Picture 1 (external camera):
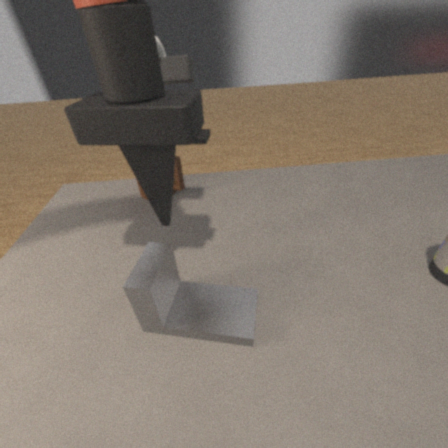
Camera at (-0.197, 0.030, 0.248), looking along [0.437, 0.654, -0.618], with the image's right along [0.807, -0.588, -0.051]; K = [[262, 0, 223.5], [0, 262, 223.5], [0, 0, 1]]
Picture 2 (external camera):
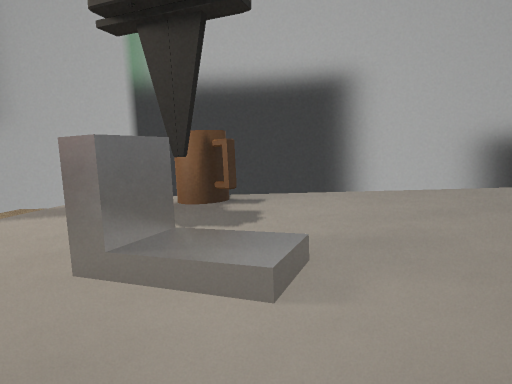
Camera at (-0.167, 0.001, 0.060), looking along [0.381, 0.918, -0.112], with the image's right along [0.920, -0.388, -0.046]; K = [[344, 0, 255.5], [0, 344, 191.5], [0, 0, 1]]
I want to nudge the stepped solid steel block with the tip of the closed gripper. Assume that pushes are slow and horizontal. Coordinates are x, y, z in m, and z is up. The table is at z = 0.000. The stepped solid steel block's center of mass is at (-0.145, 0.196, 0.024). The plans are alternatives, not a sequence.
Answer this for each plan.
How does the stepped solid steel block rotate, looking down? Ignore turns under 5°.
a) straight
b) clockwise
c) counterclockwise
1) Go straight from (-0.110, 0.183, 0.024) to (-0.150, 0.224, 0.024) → c
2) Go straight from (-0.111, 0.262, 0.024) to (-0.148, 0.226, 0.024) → c
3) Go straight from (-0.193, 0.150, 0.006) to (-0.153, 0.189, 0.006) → a
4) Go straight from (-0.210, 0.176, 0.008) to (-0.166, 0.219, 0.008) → b
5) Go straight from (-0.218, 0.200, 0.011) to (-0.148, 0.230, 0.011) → b
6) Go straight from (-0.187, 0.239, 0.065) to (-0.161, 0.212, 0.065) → a
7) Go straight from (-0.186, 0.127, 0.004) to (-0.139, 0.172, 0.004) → c
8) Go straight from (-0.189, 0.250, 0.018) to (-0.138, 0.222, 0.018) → b
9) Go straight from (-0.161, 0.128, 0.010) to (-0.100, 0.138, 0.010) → c
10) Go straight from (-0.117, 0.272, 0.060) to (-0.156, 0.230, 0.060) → c
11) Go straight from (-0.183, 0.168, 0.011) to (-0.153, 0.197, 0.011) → b
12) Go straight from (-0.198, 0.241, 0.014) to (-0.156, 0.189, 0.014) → c
